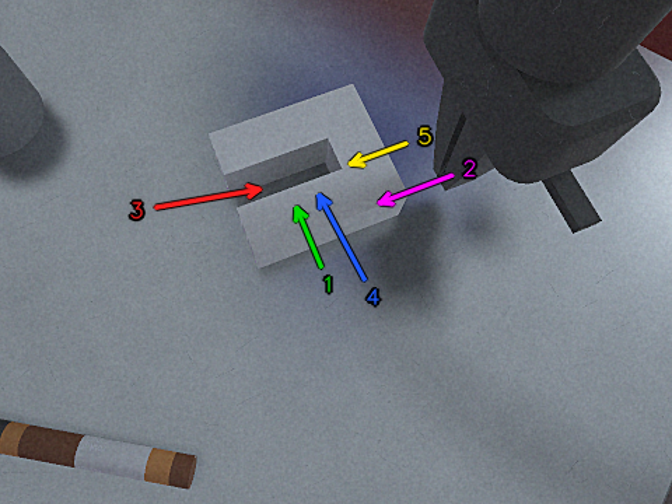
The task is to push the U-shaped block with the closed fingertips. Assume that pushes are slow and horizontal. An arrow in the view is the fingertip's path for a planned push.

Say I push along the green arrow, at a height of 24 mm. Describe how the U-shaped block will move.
It slides, and turns clockwise by about 5° (seen from above).
